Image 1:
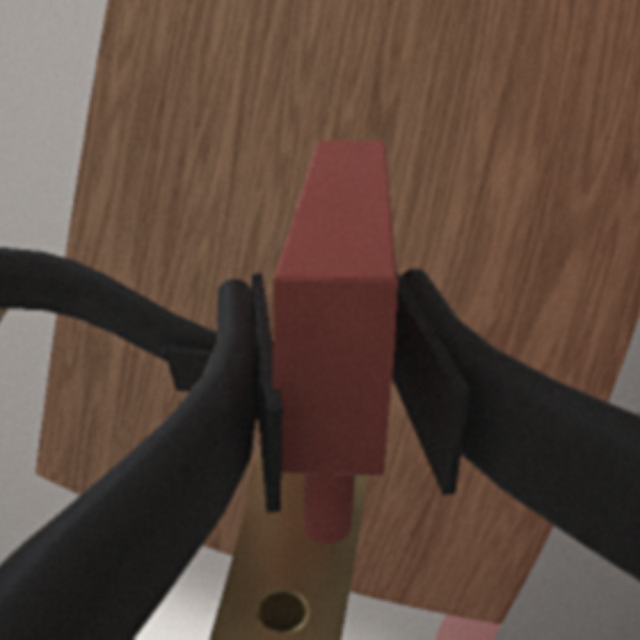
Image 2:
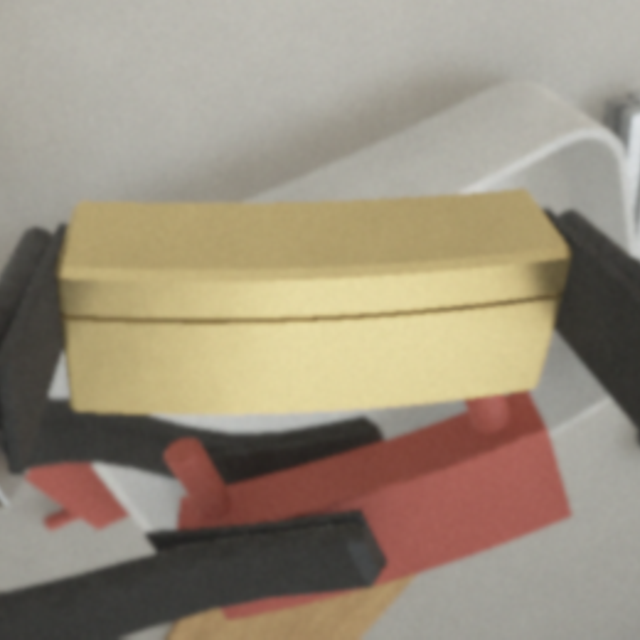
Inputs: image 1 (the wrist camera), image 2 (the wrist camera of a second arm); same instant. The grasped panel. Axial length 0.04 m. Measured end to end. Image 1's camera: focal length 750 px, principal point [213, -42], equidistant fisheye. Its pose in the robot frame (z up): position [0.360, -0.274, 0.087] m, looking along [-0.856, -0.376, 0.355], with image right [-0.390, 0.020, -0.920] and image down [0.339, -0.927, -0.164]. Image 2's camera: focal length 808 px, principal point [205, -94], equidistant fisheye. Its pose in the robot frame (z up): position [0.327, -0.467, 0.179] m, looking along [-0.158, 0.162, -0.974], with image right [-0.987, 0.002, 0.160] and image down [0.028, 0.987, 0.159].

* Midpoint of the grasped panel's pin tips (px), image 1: [338, 433]
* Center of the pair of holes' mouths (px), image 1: [309, 482]
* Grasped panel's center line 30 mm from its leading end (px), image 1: [344, 256]
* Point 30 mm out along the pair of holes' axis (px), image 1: [337, 379]
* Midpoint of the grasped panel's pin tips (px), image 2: [322, 408]
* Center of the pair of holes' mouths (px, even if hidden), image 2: [306, 368]
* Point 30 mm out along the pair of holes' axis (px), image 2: [293, 494]
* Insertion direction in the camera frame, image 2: [0.00, -0.98, -0.17]
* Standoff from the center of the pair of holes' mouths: 11.2 mm
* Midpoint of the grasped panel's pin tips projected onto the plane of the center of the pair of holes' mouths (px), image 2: [328, 356]
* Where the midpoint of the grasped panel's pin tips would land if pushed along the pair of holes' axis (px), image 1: [328, 467]
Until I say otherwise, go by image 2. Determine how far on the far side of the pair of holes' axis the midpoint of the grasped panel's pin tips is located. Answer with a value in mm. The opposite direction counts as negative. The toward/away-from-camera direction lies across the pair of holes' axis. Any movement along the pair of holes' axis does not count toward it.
3.0
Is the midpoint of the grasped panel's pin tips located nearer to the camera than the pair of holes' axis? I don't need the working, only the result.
No
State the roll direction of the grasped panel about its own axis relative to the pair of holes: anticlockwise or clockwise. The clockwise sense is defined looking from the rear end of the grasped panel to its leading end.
Anticlockwise
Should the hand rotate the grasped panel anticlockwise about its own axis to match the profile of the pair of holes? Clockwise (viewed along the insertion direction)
No
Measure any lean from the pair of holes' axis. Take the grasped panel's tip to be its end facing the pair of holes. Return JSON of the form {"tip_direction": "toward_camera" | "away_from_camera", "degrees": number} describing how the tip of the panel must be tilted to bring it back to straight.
{"tip_direction": "toward_camera", "degrees": 5}
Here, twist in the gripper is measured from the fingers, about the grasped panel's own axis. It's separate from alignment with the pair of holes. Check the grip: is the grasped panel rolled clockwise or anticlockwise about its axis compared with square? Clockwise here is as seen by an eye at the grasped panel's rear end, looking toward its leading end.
Clockwise
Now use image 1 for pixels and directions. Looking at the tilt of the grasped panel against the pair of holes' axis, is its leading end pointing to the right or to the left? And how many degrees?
Right, 10 deg
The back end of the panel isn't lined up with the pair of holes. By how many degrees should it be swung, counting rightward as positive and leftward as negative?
+10°
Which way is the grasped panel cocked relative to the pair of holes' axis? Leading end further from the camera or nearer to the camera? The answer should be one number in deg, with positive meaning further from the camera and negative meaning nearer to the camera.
-22
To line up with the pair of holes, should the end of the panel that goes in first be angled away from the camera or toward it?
away
